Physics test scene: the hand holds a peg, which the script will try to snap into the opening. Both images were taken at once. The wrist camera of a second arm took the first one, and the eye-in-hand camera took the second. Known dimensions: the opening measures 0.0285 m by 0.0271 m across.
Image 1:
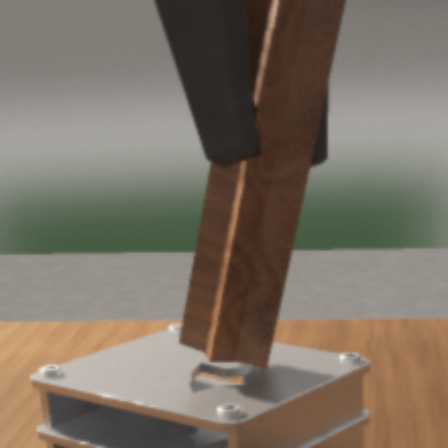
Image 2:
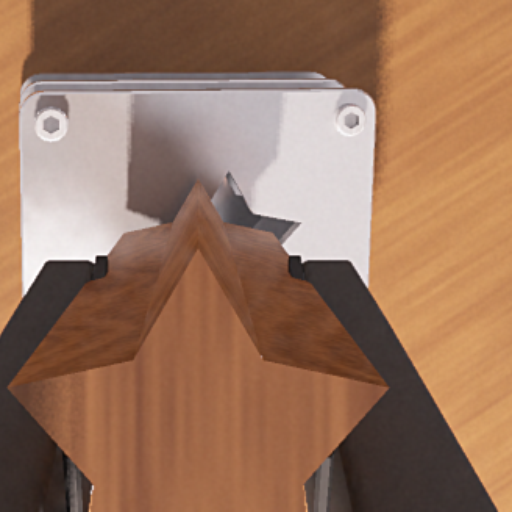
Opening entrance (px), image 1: (213, 376)
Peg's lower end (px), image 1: (227, 353)
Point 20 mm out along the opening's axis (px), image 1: (209, 305)
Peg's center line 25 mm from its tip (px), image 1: (245, 265)
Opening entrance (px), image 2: (227, 249)
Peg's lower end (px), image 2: (198, 257)
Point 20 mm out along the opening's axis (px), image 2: (251, 282)
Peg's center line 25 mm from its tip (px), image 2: (198, 276)
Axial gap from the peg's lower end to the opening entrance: 5.0 mm
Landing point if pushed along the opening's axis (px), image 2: (193, 249)
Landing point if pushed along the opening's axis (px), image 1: (228, 371)
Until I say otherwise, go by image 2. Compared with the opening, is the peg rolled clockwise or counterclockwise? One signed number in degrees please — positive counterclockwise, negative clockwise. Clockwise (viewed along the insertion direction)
-0.1
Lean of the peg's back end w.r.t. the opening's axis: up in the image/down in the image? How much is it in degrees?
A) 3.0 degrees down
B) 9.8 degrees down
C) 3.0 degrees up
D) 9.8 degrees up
D
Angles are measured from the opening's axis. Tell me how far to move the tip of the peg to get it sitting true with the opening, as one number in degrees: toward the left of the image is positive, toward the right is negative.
9.6°
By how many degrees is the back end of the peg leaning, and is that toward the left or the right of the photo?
9.6°, toward the left.
